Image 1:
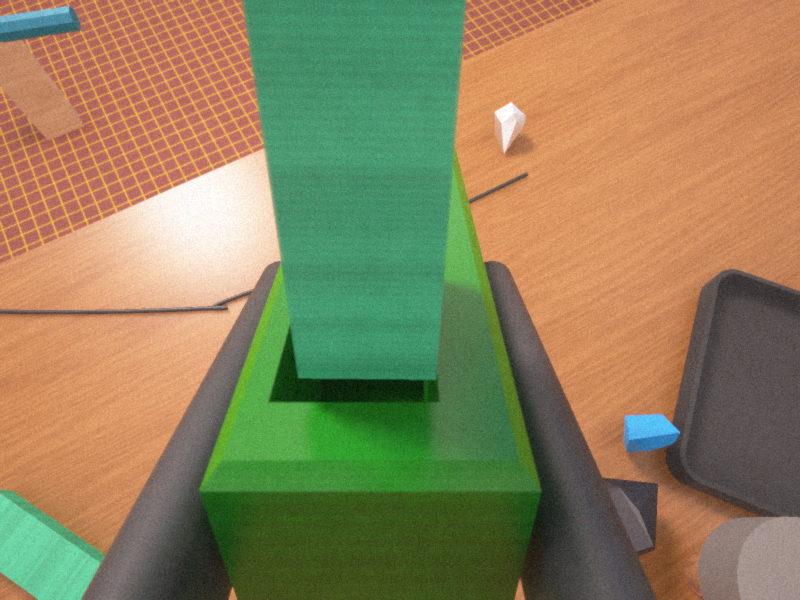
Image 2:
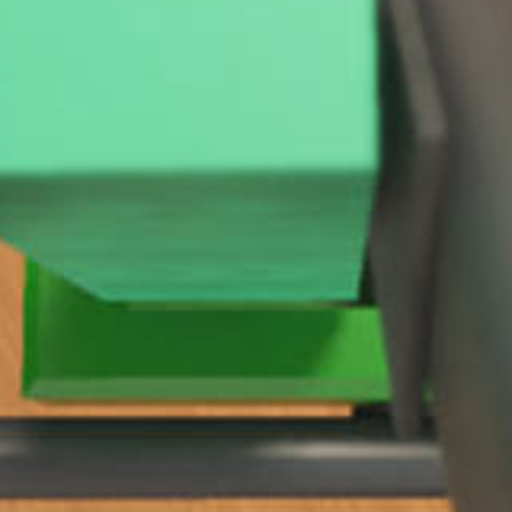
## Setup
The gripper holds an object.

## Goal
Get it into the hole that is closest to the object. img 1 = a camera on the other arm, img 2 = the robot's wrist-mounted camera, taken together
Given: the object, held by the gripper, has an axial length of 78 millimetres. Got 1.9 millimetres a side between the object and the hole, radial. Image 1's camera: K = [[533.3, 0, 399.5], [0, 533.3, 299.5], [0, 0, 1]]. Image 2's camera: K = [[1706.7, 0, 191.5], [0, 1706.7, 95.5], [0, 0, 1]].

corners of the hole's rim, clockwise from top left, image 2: [112, 138], [391, 136], [395, 309], [110, 309]
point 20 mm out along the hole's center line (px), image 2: [254, 189]
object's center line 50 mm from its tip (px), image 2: [182, 141]
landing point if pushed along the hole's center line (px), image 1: [373, 329]
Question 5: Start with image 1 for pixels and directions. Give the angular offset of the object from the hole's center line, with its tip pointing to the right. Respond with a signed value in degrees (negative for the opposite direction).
-1
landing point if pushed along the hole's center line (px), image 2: [230, 237]
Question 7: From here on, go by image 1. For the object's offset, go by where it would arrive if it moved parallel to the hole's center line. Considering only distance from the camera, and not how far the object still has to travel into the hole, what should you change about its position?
Move it farther from the camera
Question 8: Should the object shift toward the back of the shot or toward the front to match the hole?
Toward the back
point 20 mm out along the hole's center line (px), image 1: [353, 145]
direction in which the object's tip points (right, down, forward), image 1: [-0.01, 0.79, 0.62]
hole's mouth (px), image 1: [362, 318]
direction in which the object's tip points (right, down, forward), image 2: [0.08, 0.19, 0.98]
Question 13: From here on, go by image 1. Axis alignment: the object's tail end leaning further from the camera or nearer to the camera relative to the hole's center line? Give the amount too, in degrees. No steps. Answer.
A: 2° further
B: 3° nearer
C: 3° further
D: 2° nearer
B
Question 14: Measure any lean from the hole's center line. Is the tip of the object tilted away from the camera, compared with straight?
Yes
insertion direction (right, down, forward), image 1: [0.00, 0.82, 0.57]
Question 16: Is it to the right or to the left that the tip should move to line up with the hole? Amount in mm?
left, 1.2 mm
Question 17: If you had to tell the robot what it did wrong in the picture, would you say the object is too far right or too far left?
I'd say it's too far right.
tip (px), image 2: [230, 232]
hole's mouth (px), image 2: [252, 222]
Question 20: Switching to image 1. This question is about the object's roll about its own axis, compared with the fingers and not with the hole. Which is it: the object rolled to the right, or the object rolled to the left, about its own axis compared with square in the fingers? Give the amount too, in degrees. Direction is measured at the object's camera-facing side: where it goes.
0°
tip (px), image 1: [372, 303]
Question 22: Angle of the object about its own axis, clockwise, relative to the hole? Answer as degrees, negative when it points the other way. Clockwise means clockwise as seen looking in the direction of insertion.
0
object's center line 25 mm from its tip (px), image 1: [366, 52]
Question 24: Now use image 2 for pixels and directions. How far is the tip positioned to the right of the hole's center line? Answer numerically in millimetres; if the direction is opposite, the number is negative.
-2.0
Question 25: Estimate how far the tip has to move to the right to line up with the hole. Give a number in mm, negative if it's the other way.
2.0
